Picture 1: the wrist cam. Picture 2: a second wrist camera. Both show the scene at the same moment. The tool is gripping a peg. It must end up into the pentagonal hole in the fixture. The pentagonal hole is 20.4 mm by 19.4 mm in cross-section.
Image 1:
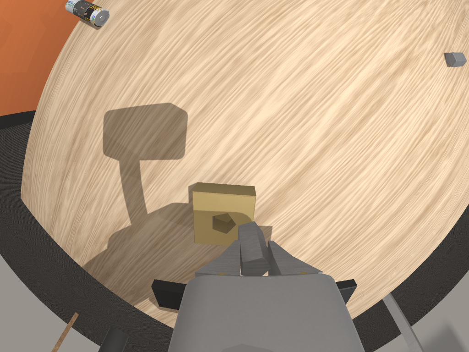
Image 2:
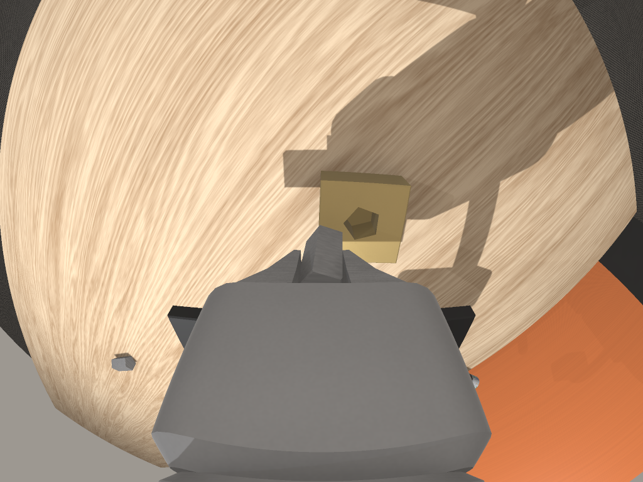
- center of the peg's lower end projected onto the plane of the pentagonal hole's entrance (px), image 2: [325, 228]
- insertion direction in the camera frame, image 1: [0.03, -0.33, 0.95]
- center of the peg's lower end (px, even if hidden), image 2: [326, 241]
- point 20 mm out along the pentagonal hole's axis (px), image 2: [367, 242]
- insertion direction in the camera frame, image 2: [0.00, -0.50, 0.87]
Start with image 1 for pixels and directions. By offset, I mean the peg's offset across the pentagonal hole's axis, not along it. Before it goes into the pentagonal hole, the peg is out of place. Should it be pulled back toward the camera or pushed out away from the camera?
Pushed out
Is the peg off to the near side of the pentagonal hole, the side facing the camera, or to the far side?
near
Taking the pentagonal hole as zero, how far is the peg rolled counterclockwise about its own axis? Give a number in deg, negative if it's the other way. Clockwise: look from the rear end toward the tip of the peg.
2
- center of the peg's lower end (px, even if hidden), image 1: [249, 231]
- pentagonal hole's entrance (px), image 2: [362, 224]
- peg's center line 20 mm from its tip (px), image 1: [252, 248]
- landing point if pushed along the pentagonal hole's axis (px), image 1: [248, 221]
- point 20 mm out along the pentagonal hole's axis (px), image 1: [220, 238]
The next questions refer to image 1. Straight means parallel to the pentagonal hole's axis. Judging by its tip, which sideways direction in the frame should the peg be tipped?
Right
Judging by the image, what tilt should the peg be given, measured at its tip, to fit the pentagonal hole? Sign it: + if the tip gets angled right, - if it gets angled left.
4°
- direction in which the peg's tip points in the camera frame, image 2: [0.07, -0.50, 0.87]
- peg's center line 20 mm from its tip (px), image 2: [323, 263]
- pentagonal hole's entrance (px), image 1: [223, 223]
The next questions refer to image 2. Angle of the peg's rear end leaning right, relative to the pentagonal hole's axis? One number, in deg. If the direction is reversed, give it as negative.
-4
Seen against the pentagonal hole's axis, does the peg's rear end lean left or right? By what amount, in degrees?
4° left
